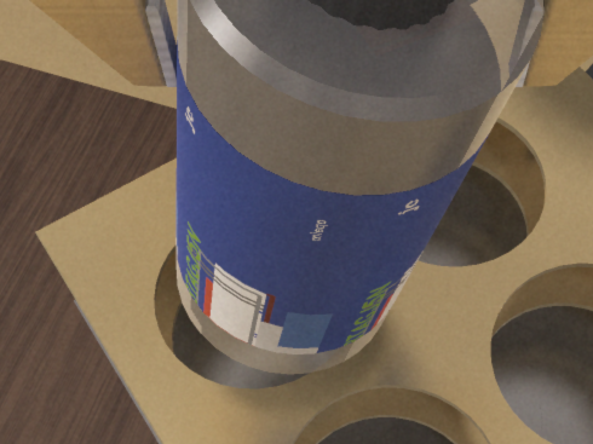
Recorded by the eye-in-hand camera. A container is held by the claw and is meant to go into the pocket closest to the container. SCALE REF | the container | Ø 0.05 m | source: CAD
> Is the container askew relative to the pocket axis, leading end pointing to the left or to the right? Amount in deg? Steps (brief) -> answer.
Leading end at (285, 277)
50 mm back along its center line: (319, 147)
If it were straight, that would be at (266, 143)
The difference has a component of 52.1 px to the right
At about 5.62 px/mm, that's 52.1 / 5.62 = 9.3 mm
Its rear end leans asin(9.3 / 50) = 11° that way, so its leading end points to the left
Final answer: 11° left
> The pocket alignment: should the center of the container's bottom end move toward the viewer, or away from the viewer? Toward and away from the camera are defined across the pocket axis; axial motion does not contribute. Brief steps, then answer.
Leading end at (285, 277), pocket at (256, 293)
Gap along the axis ≈ 13.2 mm
Pushed straight in, it lands at (288, 302)
Its miss has a component of 14.9 px toward the viewer
Scale that way ≈ 3.58 px/mm
Offset = 14.9 / 3.58 = 4.2 mm
Final answer: away
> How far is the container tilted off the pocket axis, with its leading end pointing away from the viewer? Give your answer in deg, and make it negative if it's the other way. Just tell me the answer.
2
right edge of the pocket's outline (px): (356, 275)
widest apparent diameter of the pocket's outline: 204 px
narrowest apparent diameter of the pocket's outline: 181 px
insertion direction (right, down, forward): [0.00, 0.38, 0.93]
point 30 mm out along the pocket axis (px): (242, 230)
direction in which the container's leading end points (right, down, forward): [-0.19, 0.37, 0.91]
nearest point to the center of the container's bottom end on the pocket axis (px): (250, 267)
